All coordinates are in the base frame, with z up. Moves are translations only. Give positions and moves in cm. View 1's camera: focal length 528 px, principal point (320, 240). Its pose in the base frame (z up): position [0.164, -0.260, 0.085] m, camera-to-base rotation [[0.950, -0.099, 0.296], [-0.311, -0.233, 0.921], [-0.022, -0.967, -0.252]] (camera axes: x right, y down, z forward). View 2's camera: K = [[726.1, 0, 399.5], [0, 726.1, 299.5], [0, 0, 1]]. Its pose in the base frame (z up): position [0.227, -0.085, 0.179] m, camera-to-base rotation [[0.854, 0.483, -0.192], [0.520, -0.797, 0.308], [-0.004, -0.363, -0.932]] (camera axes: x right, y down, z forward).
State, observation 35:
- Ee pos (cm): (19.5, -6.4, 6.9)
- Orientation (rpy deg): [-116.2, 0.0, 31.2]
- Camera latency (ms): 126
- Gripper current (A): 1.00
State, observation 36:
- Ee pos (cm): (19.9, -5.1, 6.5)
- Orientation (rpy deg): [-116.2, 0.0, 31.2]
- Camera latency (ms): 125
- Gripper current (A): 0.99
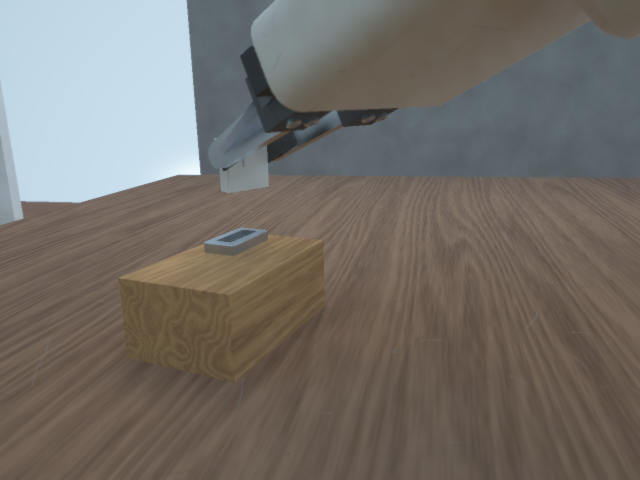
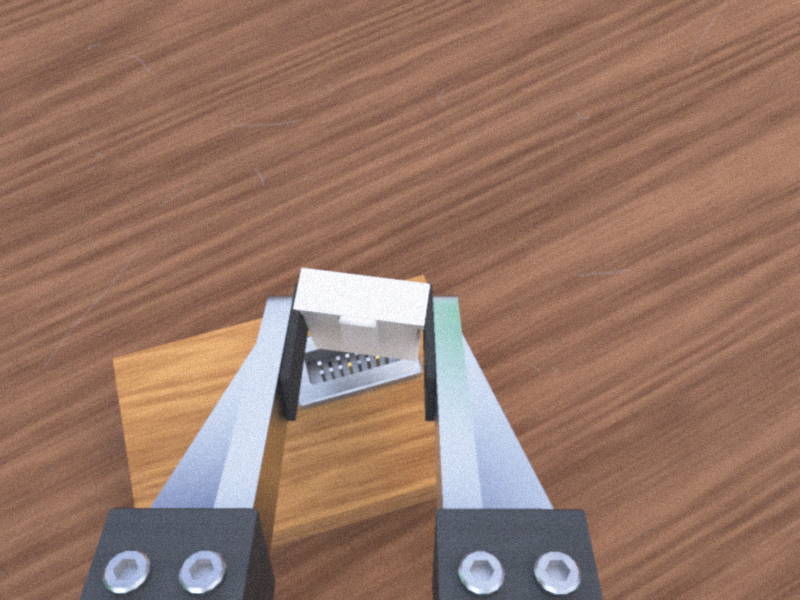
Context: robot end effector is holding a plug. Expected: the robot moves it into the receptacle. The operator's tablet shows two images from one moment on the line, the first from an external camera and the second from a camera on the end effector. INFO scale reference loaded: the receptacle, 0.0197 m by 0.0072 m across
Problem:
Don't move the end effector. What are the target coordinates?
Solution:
(19.9, -5.1, 6.5)
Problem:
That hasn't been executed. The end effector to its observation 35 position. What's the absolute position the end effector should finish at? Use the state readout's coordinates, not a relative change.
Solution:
(19.5, -6.4, 6.9)
